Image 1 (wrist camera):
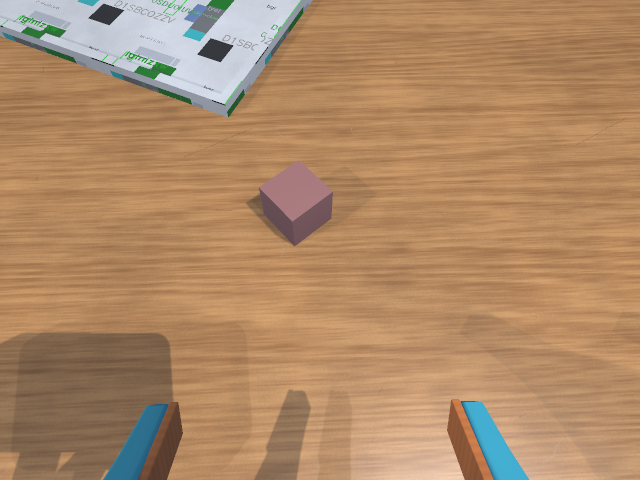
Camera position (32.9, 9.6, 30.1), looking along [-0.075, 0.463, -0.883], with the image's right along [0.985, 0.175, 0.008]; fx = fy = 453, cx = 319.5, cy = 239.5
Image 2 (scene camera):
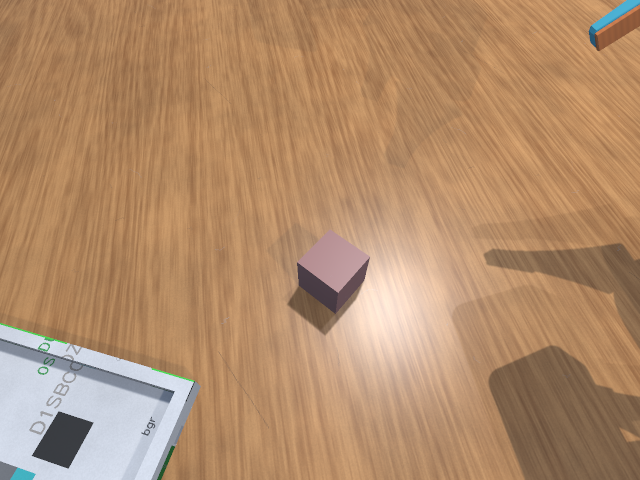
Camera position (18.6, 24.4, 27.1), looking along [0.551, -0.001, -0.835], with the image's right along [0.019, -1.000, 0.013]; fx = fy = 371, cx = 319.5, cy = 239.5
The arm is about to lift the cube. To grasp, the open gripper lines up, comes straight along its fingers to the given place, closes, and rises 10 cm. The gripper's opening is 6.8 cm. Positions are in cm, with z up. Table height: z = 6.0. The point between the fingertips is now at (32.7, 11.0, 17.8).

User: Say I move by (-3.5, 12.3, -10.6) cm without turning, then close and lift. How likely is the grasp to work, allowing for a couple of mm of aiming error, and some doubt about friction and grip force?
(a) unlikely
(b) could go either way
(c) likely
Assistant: b
